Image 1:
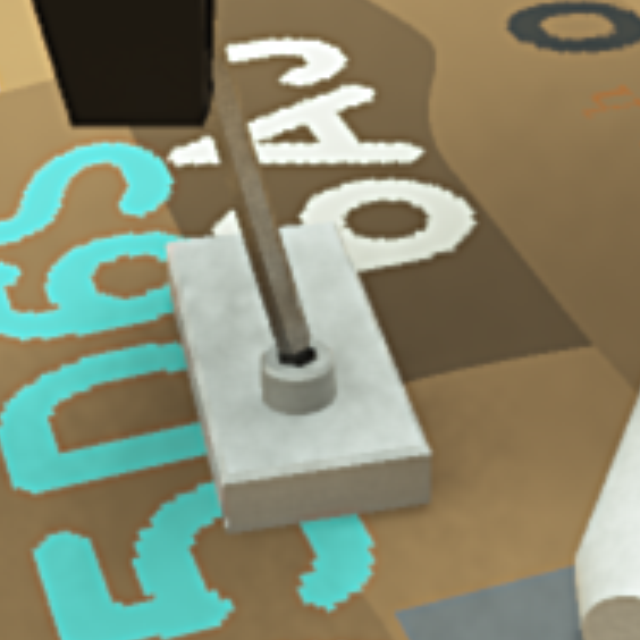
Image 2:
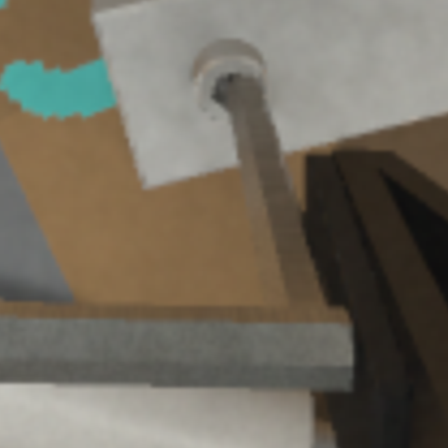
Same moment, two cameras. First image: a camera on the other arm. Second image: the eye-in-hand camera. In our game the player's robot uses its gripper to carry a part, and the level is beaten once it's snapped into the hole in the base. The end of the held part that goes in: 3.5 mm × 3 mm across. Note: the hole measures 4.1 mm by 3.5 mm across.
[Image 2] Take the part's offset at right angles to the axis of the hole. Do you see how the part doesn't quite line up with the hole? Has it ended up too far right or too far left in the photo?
It's ended up too far right.
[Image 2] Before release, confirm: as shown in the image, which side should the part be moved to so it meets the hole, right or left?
Left
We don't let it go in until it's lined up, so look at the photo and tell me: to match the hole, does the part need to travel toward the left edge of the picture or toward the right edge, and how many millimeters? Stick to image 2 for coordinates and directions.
Toward the left edge, 1 mm
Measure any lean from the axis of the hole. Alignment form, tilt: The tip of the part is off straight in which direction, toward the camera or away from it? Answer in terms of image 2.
The tip is off straight by 12° away from the camera.
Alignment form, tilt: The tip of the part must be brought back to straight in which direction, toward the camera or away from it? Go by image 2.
The tip must be brought back 12° toward the camera.
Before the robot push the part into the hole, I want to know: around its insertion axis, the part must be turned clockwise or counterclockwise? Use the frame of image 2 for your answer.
Counterclockwise
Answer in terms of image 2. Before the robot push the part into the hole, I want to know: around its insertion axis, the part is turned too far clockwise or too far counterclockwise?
Too far clockwise
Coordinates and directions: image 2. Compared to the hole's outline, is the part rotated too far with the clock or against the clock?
with
